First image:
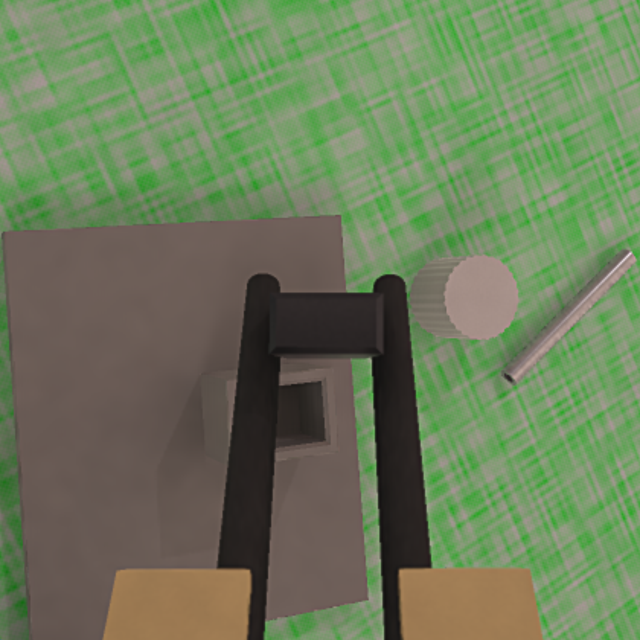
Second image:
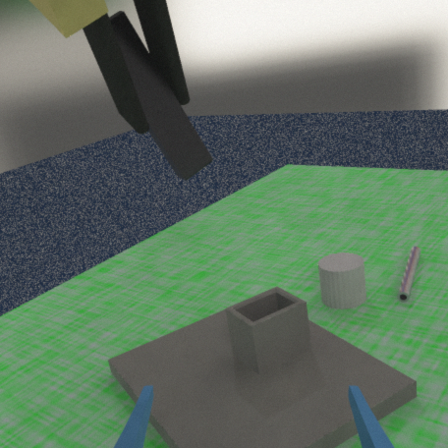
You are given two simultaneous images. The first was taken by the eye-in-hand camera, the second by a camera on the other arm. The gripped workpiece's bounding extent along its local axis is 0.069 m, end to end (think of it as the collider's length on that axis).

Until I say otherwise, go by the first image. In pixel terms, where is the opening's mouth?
[283, 416]
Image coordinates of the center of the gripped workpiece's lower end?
[326, 337]
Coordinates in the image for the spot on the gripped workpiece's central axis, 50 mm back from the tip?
[326, 328]
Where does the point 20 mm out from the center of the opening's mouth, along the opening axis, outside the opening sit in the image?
[310, 424]
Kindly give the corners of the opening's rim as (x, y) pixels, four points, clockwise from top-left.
[238, 390], [322, 381], [327, 441], [242, 453]
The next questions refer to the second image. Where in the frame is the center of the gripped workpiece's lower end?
[196, 170]
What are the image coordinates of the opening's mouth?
[265, 304]
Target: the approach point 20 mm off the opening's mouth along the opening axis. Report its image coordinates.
[259, 264]
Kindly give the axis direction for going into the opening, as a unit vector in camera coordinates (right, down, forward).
[0.15, 0.92, 0.37]
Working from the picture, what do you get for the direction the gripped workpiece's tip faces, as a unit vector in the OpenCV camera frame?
[0.48, 0.76, 0.43]
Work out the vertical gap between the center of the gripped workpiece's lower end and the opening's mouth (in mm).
62.2 mm
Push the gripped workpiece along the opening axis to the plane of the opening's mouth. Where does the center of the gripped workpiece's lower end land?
[219, 296]
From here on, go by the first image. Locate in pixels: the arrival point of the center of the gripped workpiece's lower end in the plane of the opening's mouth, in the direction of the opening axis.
[237, 330]
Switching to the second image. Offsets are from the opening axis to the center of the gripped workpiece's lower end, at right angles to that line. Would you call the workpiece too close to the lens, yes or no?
No
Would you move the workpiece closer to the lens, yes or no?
Yes
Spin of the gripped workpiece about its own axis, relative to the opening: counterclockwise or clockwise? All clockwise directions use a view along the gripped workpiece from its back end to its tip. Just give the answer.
Clockwise
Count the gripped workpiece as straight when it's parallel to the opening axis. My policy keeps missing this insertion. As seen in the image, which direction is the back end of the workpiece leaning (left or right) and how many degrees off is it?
Left, 21 degrees
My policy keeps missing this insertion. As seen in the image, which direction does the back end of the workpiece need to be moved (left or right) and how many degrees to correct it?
Right, 21 degrees
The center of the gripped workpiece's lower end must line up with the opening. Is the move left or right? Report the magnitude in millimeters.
Right, 20.2 mm
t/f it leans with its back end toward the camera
true
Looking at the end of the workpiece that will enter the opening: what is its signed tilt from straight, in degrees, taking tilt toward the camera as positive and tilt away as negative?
-5°
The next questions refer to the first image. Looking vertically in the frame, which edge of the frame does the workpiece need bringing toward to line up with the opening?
The bottom edge
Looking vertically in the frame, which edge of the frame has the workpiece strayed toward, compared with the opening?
The top edge
